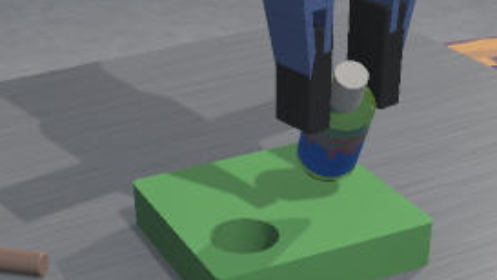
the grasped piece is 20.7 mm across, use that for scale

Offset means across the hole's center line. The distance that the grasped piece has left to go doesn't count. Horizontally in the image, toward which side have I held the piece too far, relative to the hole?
The right.
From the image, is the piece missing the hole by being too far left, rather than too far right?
No
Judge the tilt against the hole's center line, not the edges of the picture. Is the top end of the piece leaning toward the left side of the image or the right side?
Right side
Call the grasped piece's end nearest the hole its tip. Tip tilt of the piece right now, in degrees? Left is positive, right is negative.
+7.4°
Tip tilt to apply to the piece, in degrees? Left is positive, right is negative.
-7.4°
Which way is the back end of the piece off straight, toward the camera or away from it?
Toward the camera, by 31.1°.
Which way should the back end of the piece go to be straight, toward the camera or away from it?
Away from the camera, by 31.1°.
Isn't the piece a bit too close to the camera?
No
